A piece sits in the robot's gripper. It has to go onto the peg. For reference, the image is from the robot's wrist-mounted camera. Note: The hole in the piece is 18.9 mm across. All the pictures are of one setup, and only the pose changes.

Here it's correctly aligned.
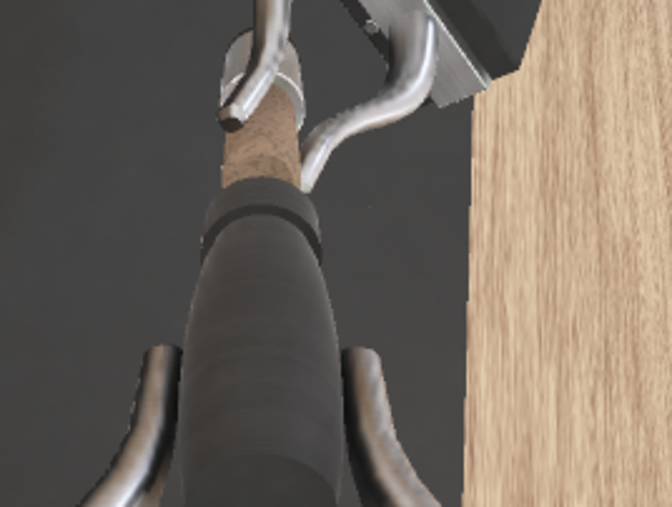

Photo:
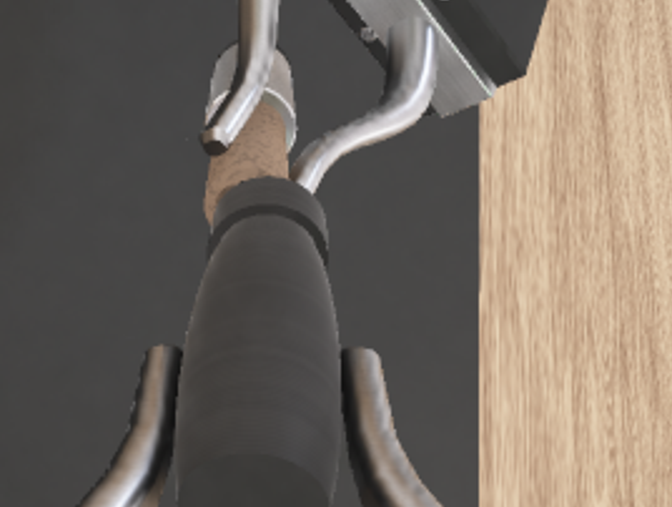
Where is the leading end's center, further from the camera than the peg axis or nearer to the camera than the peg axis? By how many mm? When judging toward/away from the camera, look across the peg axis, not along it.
0.4 mm further
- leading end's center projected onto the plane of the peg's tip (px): (268, 213)
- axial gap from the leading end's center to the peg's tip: 5.5 mm

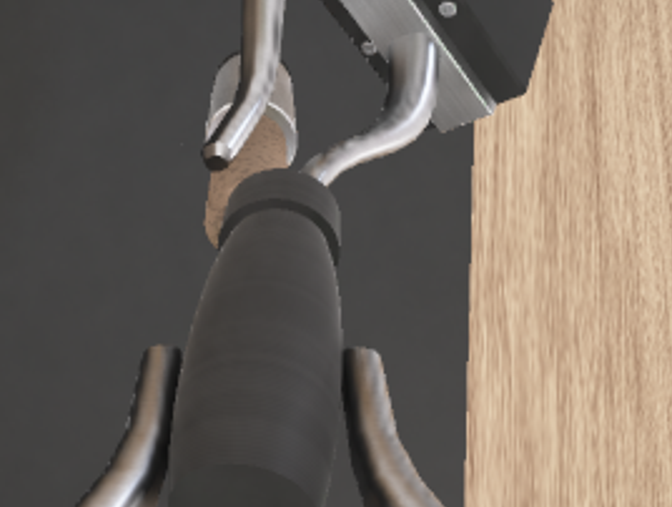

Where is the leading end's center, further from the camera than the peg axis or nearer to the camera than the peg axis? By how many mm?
4.5 mm nearer
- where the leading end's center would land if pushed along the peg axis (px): (281, 209)
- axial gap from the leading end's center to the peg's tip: 3.4 mm
